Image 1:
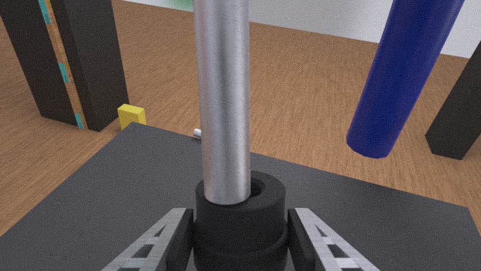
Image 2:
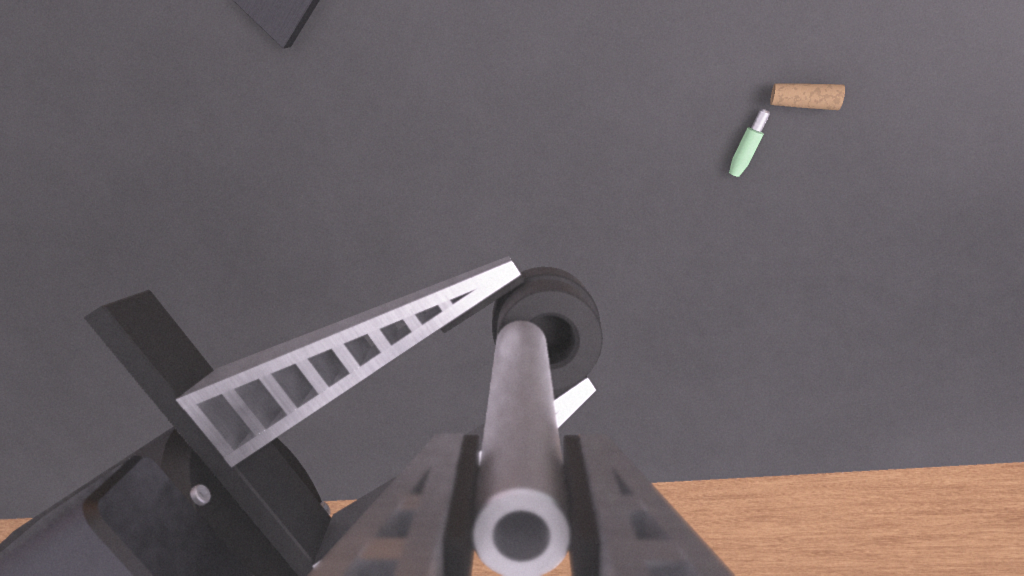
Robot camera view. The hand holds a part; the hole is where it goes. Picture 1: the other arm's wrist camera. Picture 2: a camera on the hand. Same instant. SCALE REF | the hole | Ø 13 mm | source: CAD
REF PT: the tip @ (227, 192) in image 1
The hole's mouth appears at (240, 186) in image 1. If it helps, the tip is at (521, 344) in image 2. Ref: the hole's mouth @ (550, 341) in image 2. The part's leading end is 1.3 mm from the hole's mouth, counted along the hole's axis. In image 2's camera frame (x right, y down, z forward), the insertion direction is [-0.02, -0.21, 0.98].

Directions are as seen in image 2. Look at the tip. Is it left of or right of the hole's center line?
Left
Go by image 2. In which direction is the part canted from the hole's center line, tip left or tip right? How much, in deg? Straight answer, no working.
Right, 2°
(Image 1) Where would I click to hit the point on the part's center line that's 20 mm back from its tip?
(225, 121)
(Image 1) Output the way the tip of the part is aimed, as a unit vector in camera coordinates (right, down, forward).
[0.02, 0.95, 0.30]
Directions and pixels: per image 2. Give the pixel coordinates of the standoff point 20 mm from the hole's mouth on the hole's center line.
(557, 368)
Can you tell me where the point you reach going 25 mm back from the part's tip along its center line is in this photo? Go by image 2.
(521, 381)
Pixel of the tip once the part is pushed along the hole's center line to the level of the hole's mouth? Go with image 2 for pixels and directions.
(520, 343)
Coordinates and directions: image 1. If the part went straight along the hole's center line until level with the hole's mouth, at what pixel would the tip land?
(227, 196)
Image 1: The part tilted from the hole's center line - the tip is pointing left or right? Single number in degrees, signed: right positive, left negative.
1
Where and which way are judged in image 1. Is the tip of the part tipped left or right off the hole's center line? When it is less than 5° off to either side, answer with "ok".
ok
